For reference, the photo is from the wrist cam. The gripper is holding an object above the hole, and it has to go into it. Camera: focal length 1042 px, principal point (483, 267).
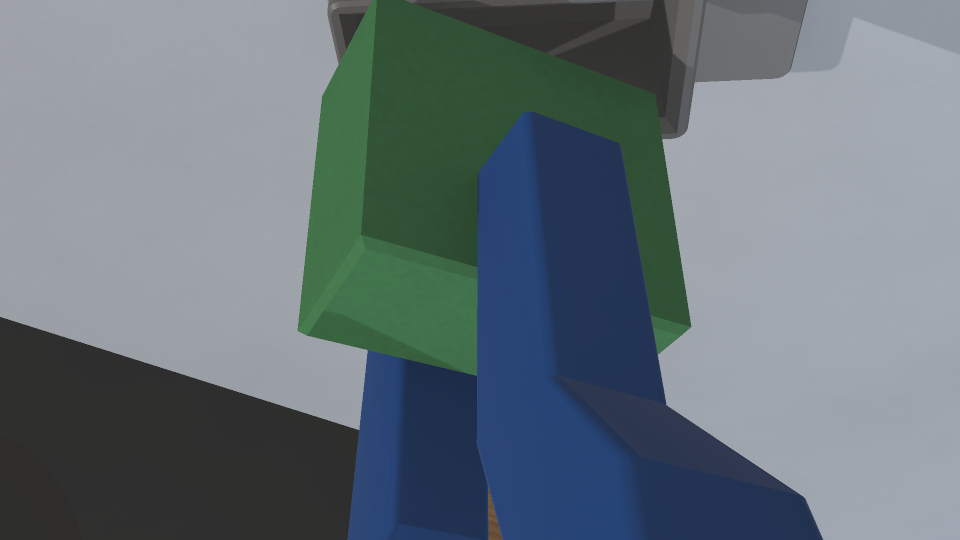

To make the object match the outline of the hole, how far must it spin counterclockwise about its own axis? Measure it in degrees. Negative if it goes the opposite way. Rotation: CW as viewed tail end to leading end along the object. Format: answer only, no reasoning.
+30
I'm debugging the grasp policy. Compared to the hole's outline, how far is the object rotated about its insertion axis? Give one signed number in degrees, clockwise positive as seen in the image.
30°
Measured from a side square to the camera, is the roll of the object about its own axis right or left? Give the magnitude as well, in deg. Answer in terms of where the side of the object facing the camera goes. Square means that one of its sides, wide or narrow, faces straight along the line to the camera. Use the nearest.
right, 28°
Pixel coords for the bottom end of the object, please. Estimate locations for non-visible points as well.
(488, 90)
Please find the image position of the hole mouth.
(518, 77)
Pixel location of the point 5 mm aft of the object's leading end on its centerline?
(489, 125)
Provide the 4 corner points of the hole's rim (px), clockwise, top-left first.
(353, 23), (680, 7), (666, 125), (377, 138)
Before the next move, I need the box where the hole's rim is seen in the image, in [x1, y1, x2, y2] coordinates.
[353, 7, 680, 138]
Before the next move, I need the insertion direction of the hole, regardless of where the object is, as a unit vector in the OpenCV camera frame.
[-0.01, -0.81, 0.59]
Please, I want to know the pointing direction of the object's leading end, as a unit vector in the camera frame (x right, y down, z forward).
[-0.01, -0.81, 0.58]
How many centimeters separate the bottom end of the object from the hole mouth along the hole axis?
0.2 cm
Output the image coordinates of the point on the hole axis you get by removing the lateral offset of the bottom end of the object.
(519, 89)
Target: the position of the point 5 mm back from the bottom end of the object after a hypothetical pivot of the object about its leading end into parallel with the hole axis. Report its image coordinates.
(489, 125)
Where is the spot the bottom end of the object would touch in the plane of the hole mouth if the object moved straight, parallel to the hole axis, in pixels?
(488, 78)
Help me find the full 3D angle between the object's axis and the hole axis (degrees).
1°
